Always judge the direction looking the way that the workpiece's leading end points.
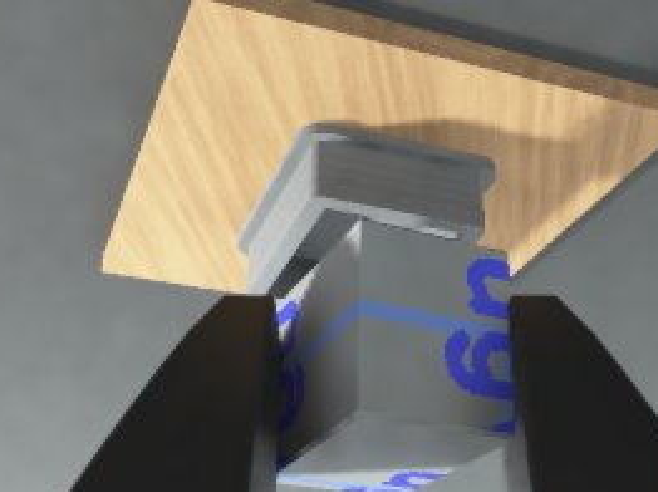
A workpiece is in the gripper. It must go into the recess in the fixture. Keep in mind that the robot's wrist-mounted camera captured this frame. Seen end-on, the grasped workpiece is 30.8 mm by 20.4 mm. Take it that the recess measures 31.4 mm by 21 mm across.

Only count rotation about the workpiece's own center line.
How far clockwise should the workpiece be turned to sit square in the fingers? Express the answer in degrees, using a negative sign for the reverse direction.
-25.9
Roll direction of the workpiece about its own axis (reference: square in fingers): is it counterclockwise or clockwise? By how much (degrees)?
clockwise, 25.9°
